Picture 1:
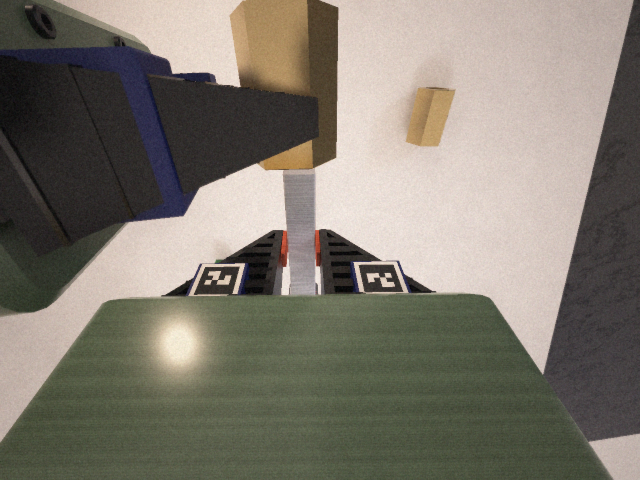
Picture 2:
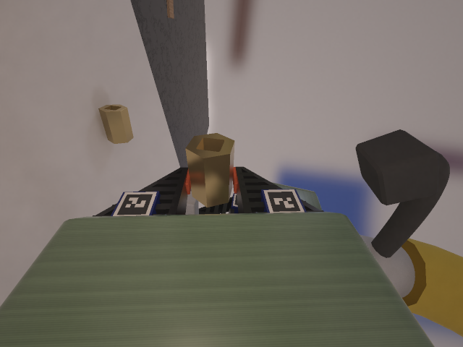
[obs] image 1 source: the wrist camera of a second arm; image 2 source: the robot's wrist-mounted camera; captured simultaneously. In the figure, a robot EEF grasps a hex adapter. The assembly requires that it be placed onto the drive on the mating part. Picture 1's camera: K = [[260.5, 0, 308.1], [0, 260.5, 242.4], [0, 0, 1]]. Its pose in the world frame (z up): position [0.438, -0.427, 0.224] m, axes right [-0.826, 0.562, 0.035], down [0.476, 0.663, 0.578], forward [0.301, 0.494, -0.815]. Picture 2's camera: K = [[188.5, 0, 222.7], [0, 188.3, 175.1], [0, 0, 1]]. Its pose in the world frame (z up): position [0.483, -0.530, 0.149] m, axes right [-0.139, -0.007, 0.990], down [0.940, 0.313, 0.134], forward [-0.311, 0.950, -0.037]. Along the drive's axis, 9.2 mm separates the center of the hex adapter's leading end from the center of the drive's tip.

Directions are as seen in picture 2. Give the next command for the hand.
Tilt the hex adapter's tail end 3 degrees right, pivoting on its leading end. Roll it 4 degrees counterclockwise, as seen from its tail end. Move the hex adapter 17 mm left and 6 mm away from the camera. Then slide it straight on.
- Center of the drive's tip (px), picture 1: (299, 169)
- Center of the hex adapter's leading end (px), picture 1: (293, 159)
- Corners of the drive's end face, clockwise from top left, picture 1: (284, 164), (314, 164), (315, 174), (282, 174)
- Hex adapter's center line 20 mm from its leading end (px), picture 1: (288, 88)
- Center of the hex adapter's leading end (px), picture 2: (212, 192)
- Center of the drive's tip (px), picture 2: (187, 196)
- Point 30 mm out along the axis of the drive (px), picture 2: (184, 162)
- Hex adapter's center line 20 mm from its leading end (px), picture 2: (211, 168)
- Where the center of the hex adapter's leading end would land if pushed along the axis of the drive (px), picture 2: (212, 201)
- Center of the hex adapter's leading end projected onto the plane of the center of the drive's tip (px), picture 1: (294, 186)

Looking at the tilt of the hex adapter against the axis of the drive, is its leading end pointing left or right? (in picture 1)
Right

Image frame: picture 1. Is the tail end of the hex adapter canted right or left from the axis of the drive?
Left

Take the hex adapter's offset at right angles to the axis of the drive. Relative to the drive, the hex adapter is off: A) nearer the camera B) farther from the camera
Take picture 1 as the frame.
A
